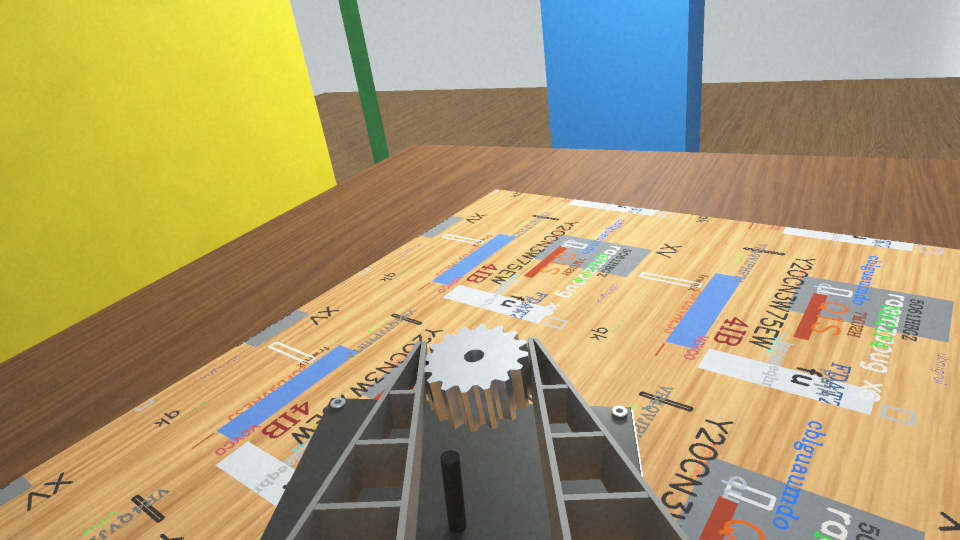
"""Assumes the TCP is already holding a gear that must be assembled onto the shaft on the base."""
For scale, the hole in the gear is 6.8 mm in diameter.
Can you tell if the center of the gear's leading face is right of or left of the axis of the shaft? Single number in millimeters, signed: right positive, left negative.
+13
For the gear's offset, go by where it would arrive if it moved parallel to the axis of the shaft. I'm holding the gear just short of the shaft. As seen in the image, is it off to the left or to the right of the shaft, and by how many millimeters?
To the right, 13 mm
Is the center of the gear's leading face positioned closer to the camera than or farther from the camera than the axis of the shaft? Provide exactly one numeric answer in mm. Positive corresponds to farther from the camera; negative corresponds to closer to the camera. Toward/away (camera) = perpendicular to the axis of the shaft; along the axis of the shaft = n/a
+11
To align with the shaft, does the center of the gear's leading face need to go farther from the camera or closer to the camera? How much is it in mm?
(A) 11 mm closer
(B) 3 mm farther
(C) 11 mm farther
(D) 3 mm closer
A
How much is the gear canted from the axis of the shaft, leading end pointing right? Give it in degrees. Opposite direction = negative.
+6
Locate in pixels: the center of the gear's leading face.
(481, 393)
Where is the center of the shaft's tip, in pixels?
(449, 457)
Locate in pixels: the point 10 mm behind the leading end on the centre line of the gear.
(477, 370)
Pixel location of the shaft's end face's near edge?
(450, 464)
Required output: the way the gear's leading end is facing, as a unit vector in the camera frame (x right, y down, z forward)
[0.16, 0.87, 0.47]
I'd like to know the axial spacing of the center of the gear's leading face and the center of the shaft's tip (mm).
16
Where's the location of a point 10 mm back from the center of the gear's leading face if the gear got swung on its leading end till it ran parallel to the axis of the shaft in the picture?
(480, 369)
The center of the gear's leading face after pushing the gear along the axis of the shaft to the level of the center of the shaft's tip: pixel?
(484, 430)
